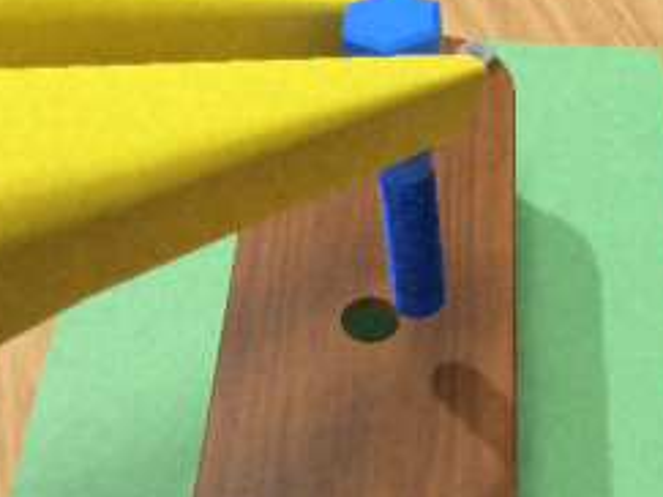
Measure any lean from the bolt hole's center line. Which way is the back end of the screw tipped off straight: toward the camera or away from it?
The back end is tipped away from the camera.
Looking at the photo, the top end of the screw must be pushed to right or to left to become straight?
right
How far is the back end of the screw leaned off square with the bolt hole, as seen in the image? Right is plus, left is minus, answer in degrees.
-5.4°
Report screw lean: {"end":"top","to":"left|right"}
{"end":"top","to":"left"}
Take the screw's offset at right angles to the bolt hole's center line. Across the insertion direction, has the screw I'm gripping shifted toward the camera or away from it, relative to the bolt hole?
It has shifted toward the camera.
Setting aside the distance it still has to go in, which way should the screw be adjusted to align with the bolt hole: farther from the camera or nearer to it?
Farther
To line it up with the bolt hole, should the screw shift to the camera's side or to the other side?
the other side
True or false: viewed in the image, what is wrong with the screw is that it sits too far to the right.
True
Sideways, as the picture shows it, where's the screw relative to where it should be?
Too far right
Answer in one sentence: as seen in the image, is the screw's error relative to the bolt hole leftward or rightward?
Its error is rightward.
